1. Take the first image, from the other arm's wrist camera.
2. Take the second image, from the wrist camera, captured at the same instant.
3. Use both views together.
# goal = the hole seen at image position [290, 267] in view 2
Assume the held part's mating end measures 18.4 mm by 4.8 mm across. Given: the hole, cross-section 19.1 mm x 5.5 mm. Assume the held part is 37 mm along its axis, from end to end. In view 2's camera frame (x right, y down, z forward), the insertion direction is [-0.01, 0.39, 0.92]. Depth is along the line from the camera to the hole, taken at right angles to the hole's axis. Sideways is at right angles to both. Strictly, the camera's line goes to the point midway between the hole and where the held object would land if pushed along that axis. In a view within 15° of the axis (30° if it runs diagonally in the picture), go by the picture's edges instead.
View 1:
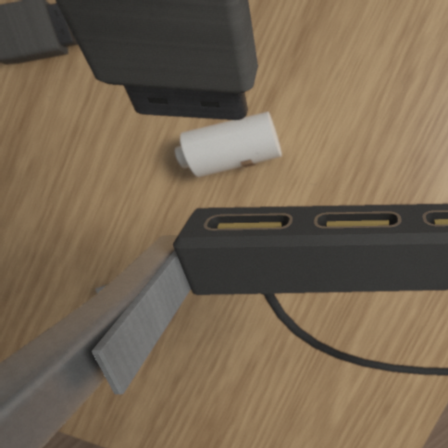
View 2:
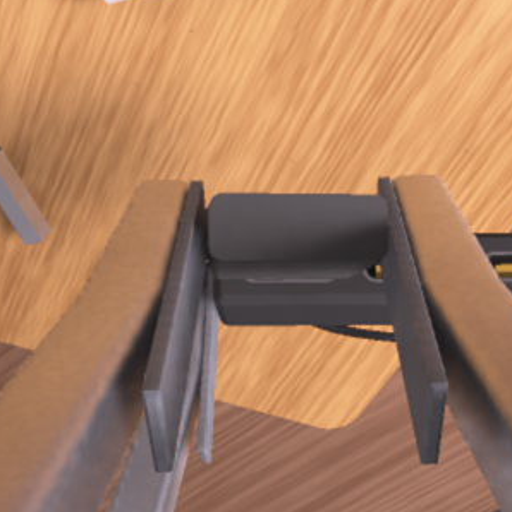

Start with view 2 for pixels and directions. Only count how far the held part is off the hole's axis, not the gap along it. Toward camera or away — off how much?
9.6 mm toward the camera.
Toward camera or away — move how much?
9.6 mm away from the camera.
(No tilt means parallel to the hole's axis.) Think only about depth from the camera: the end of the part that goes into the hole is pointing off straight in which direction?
Away from the camera
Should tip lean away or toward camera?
toward
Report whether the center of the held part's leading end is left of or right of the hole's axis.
Left
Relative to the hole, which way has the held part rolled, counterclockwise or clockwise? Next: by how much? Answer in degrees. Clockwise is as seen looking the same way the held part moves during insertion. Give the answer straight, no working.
1 degree counterclockwise
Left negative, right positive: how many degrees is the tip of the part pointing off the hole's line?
-5°
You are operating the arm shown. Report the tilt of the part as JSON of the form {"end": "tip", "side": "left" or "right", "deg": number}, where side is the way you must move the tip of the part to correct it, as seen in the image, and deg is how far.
{"end": "tip", "side": "right", "deg": 5}
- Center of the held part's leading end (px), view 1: (192, 109)
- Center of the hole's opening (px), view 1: (248, 221)
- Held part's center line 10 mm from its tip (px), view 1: (173, 50)
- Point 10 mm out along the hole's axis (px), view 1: (239, 182)
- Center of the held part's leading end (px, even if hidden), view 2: (279, 256)
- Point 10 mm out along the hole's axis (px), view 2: (289, 248)
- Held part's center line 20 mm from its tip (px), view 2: (288, 242)
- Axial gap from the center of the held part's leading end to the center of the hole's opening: 28.5 mm
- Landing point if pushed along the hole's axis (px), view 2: (282, 310)
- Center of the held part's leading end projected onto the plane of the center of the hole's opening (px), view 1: (232, 245)
